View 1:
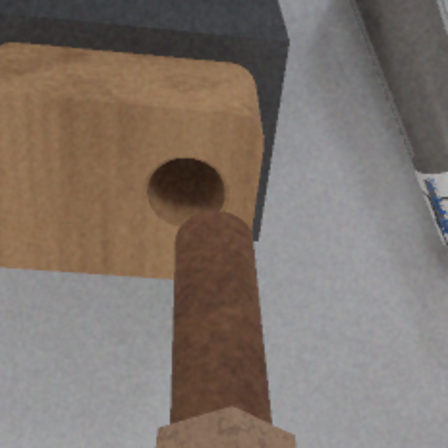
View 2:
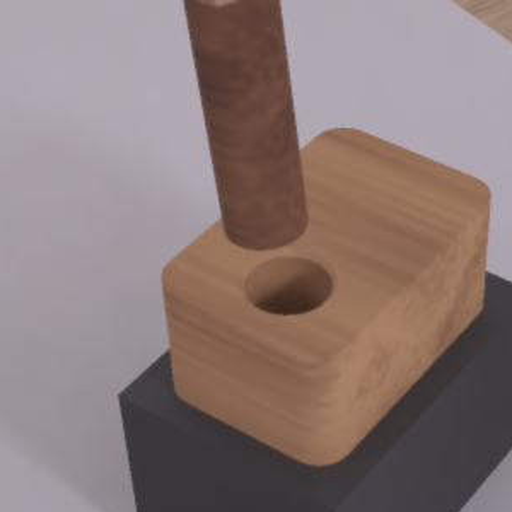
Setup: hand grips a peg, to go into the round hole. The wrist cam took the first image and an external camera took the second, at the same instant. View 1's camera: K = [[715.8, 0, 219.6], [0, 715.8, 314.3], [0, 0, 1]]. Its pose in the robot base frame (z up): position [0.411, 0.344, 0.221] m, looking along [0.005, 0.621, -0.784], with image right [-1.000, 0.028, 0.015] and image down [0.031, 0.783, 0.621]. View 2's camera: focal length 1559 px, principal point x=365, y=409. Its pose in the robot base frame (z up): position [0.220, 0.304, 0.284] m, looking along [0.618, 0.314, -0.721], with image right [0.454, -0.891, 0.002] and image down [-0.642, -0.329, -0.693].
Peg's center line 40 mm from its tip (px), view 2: x=237, y=34
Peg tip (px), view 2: x=266, y=223
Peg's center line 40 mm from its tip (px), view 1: x=219, y=394
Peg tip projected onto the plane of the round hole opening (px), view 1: x=213, y=197
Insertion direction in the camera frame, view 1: [-0.02, -0.62, 0.78]
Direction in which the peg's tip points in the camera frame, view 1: [-0.03, -0.68, 0.73]
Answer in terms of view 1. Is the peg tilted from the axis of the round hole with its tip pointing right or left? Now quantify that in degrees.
Left, 1 deg
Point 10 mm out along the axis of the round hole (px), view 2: x=286, y=242
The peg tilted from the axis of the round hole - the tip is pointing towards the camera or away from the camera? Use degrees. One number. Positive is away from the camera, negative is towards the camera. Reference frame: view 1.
-5
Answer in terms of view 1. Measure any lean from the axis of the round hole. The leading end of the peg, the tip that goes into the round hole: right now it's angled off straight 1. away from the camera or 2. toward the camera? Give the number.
2
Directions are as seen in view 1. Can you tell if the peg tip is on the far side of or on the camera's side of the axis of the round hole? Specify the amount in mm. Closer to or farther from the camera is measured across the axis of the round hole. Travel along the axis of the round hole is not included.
Far side, 0.2 mm
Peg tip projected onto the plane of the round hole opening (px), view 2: x=270, y=299
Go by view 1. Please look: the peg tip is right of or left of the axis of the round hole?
Right
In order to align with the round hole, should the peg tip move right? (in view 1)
No
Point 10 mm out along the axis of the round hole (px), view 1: x=185, y=219
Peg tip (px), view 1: x=214, y=243
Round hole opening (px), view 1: x=186, y=195
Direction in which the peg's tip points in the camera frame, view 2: [0.08, 0.71, 0.70]
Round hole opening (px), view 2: x=288, y=281
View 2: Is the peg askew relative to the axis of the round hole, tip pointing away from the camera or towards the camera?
Towards
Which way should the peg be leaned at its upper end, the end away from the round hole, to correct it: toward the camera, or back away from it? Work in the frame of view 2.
Toward the camera
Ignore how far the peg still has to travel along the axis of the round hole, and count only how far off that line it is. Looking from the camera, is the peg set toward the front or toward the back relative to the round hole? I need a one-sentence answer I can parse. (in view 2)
It is set toward the front.
